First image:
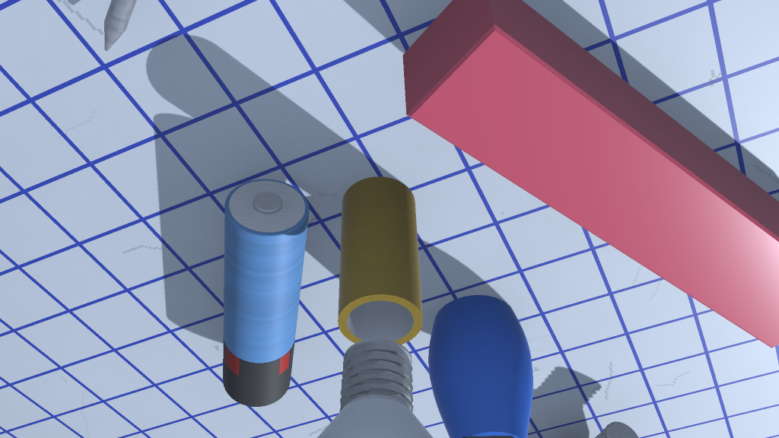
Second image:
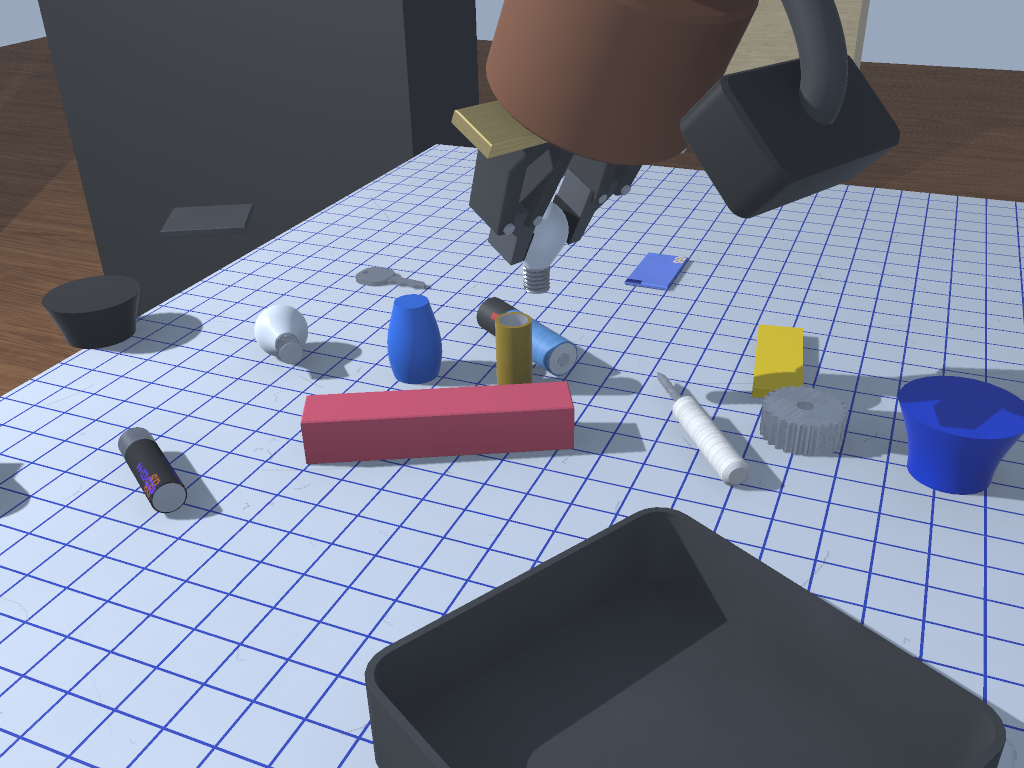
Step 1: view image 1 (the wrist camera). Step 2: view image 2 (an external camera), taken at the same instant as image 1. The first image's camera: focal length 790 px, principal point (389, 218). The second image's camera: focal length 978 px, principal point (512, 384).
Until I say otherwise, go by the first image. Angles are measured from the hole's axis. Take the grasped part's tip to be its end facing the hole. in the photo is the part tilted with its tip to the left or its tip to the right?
right
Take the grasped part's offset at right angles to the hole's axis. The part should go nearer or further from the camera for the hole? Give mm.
Further, 15.1 mm.
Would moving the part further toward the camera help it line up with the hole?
No
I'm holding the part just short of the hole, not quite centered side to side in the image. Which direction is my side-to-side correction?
Rightward.
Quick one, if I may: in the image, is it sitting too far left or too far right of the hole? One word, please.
left
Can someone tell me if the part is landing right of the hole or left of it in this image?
It's landing left of it.
